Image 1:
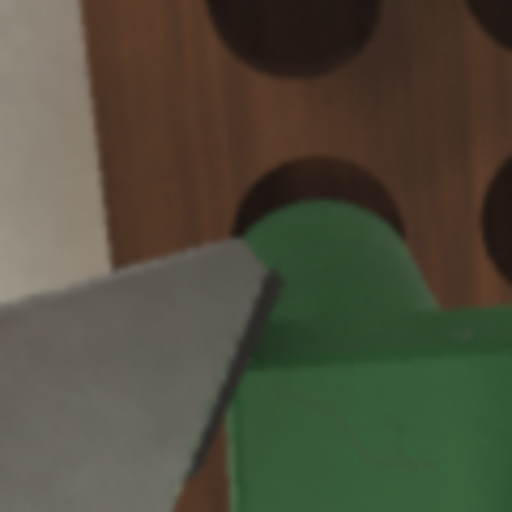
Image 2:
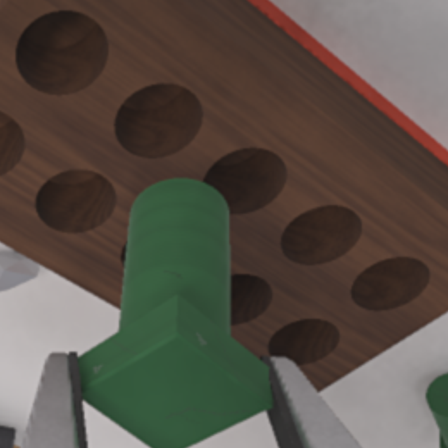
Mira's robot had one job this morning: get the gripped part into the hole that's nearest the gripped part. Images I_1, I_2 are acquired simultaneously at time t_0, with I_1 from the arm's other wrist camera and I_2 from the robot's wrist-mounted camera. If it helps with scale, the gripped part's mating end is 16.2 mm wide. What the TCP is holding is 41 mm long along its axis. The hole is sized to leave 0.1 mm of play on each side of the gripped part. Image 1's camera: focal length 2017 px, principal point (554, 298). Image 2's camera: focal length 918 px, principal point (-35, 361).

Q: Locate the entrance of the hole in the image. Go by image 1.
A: (318, 242)
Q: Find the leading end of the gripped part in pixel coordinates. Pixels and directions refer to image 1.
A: (320, 297)
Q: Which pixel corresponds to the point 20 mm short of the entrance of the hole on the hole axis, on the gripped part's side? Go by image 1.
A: (319, 279)
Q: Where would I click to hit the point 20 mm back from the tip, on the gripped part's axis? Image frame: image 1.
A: (351, 383)
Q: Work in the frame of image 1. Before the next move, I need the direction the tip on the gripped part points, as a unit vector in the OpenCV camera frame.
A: [-0.22, -0.31, 0.92]
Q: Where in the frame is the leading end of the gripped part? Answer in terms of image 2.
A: (178, 217)
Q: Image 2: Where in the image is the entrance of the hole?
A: (158, 122)
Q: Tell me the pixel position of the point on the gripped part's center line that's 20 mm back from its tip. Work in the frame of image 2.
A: (175, 300)
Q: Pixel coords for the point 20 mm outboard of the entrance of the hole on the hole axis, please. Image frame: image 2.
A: (172, 188)
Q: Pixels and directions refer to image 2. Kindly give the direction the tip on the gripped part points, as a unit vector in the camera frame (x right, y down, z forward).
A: [0.18, -0.73, 0.65]
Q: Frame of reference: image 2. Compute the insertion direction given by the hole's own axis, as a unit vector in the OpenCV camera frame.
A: [0.01, -0.75, 0.66]
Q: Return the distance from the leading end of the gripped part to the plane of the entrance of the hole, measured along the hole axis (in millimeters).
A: 27.9
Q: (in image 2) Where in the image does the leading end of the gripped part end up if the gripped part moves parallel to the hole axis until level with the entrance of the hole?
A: (158, 122)
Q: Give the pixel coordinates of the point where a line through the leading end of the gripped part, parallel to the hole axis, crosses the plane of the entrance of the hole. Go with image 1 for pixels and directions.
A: (318, 242)
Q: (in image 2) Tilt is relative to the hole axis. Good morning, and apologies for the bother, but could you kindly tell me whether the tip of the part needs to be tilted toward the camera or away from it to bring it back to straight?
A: Toward
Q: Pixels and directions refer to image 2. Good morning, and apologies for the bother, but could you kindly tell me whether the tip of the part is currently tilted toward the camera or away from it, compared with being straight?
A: Away
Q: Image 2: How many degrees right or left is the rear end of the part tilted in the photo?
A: 9° left.
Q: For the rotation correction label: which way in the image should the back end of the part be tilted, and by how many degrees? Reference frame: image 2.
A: Right, 9°
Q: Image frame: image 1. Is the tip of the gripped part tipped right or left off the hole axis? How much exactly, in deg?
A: 6 degrees left
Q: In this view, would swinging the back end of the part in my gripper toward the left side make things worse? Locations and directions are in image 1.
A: No
